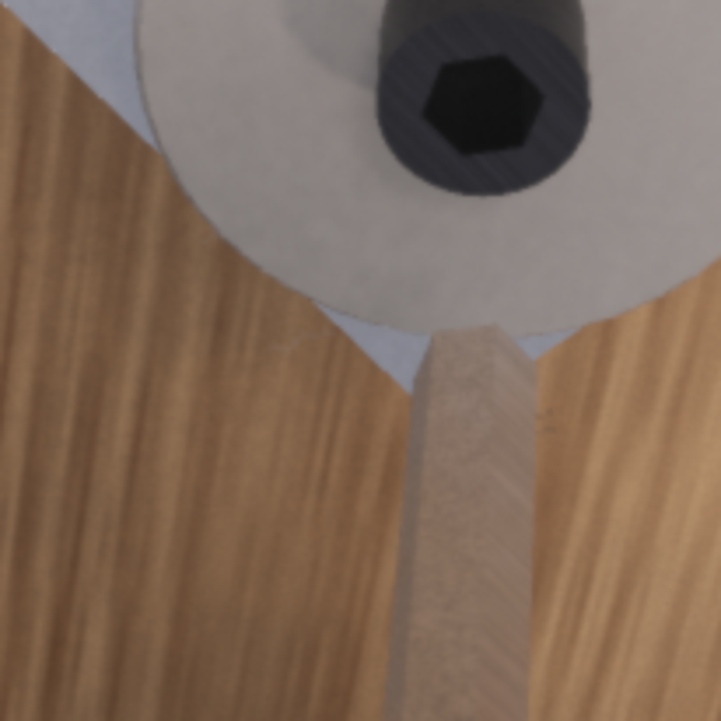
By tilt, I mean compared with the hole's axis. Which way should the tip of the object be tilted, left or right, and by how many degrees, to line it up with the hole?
Left, 1.9 degrees
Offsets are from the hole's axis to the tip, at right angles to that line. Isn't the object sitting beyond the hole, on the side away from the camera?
Yes
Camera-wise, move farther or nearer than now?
Nearer
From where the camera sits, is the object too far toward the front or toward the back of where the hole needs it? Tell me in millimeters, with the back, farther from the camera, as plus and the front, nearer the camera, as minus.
+3 mm
